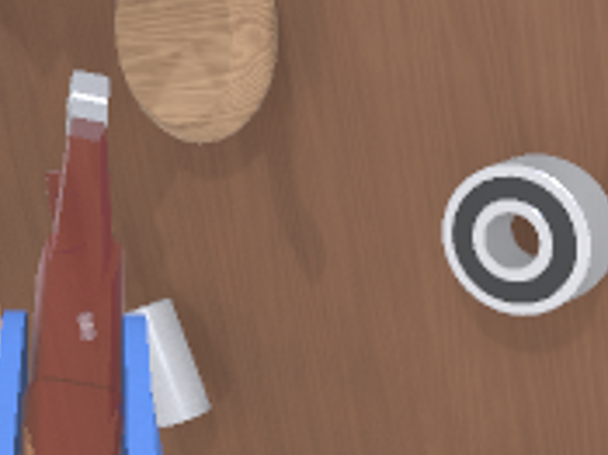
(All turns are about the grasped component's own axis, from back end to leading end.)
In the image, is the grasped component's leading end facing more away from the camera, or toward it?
away
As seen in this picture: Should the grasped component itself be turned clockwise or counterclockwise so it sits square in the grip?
counterclockwise
